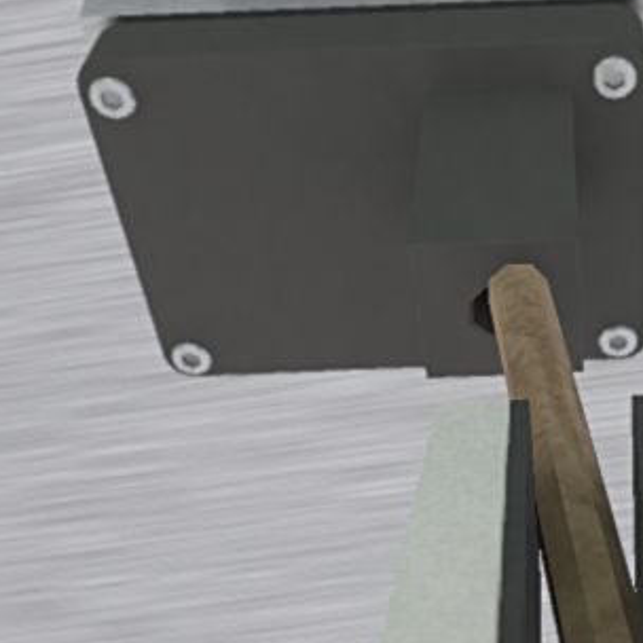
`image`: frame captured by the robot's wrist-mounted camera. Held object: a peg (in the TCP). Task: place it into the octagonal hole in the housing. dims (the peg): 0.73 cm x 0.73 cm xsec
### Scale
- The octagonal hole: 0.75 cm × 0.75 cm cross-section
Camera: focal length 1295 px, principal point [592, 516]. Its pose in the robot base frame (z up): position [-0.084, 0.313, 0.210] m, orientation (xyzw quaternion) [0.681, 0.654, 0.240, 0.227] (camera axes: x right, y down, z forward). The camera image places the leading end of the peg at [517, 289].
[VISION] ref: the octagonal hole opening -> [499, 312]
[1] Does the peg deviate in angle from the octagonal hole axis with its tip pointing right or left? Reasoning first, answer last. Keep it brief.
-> Tip at [517, 289]
50 mm back along its center line: [574, 525]
If it were straight, that would be at [513, 573]
The difference has a component of 58.6 px right
At about 10.08 px/mm, that's 58.6 / 10.08 = 5.8 mm
Its rear end leans asin(5.8 / 50) = 7° that way, so its tip points left
=> Left
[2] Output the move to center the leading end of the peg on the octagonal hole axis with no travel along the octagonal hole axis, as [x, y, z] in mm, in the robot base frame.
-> [5.4, -2.8, -0.5]
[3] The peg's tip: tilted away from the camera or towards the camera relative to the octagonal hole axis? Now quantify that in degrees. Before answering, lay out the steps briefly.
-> Tip at [517, 289]
50 mm back along its center line: [574, 525]
If it were straight, that would be at [513, 573]
The difference has a component of 44.7 px towards the camera
At about 7.04 px/mm, that's 44.7 / 7.04 = 6.3 mm
Its rear end leans asin(6.3 / 50) = 7° that way, so its tip points away from the camera
=> Away, 7°
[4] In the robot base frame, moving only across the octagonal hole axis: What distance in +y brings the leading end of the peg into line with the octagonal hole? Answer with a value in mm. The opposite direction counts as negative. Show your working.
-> Move right ≈ -2.3 mm, along [0.09, 1.00, -0.01]
Move away from the camera ≈ 5.7 mm, along [0.99, -0.09, -0.10]
y: -2.3 × 1.0 + 5.7 × -0.09 = -2.8 mm
=> -2.8
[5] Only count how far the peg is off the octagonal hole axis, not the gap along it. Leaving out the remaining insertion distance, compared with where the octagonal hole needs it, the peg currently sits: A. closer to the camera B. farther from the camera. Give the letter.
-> A
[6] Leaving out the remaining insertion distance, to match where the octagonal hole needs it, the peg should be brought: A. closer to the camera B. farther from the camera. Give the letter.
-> B
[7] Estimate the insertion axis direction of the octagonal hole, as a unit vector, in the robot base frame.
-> [-0.10, 0.00, -1.00]
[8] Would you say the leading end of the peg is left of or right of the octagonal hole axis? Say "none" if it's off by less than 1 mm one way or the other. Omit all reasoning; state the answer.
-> Right
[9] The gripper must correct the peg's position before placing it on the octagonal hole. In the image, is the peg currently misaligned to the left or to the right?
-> To the right
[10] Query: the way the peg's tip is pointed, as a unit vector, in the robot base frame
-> [0.02, -0.13, -0.99]
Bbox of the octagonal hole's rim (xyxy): [470, 288, 528, 335]
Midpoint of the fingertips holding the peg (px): [584, 494]
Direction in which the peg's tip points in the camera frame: [-0.16, -0.60, 0.78]
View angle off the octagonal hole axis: 35°
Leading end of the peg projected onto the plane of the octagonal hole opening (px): [518, 277]
